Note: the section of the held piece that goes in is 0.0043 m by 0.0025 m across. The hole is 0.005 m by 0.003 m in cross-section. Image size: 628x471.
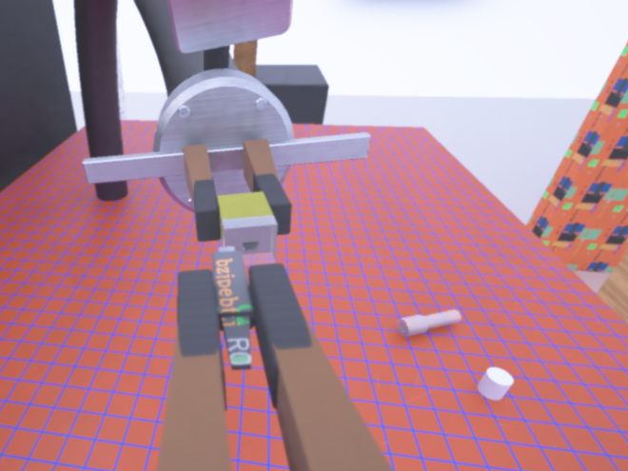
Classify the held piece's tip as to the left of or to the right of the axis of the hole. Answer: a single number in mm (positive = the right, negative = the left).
-6.9
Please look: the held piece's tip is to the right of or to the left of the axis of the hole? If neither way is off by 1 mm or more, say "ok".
Left
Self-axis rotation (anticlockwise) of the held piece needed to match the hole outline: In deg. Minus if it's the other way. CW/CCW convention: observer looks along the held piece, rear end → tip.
1
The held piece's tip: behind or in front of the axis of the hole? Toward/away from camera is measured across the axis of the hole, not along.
In front
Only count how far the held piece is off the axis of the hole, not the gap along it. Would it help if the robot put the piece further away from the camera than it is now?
Yes
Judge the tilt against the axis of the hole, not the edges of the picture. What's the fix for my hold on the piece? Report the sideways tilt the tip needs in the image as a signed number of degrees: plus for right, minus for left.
-2°
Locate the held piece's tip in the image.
[226, 250]
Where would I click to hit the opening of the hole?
[250, 246]
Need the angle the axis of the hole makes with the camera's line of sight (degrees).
32
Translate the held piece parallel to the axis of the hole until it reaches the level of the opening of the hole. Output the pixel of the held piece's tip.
[223, 238]
